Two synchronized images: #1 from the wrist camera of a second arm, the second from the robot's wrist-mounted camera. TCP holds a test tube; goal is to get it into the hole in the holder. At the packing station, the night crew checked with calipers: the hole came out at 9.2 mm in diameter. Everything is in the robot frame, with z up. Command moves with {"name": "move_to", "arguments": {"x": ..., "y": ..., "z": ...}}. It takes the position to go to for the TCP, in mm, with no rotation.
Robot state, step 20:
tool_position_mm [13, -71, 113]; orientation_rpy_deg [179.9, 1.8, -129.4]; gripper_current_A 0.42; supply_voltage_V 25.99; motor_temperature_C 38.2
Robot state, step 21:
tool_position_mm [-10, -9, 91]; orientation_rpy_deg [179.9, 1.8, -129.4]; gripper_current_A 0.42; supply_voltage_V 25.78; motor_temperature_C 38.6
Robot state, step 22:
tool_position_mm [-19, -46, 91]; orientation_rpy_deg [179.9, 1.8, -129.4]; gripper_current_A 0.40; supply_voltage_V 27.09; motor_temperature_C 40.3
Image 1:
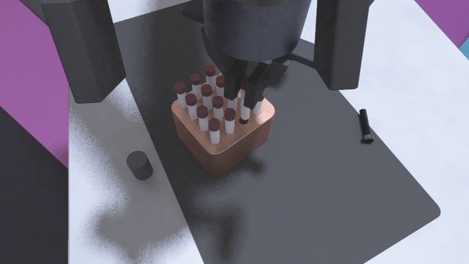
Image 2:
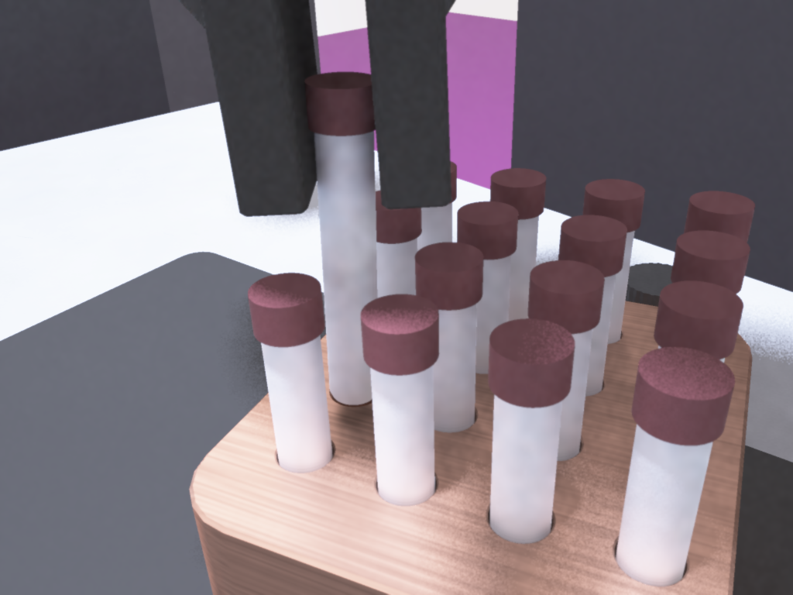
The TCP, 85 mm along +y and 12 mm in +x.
{"name": "move_to", "arguments": {"x": -7, "y": 39, "z": 91}}

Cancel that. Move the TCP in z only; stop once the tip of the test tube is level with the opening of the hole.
{"name": "move_to", "arguments": {"x": -19, "y": -46, "z": 89}}
